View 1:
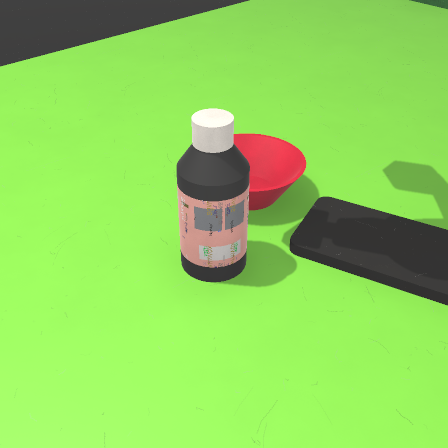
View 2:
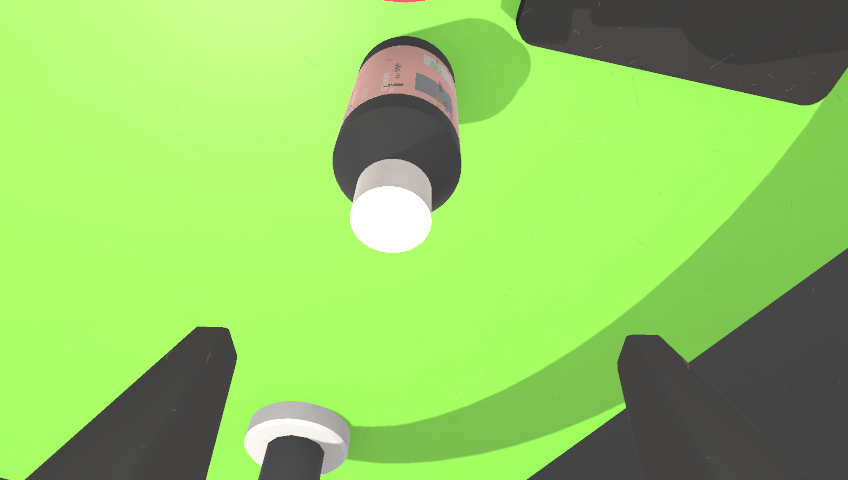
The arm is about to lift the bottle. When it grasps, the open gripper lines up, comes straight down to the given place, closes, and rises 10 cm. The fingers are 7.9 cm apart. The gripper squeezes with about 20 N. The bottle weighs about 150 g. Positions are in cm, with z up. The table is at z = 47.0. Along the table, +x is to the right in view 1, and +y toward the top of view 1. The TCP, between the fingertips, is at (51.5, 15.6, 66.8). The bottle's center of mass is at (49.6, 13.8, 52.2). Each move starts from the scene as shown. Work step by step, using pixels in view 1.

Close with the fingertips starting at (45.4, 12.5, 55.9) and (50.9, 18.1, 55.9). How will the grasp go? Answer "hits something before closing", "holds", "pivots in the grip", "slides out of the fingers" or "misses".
Open fingertips: (150, 171) and (231, 132)
Their height above the table: 8.9 cm
Way in: clear.
The fingers overlap it by 1.2 cm from their tips.
They meet a corner or a slope.
That's too steep for friction to hold.
Answer: slides out of the fingers

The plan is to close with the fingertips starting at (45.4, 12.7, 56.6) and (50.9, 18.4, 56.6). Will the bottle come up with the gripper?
Open fingertips: (151, 161) and (231, 123)
Their height above the table: 9.6 cm
Way in: clear.
The fingers overlap it by 0.3 cm from their tips.
They meet a corner or a slope.
That's too steep for friction to hold.
Answer: No.
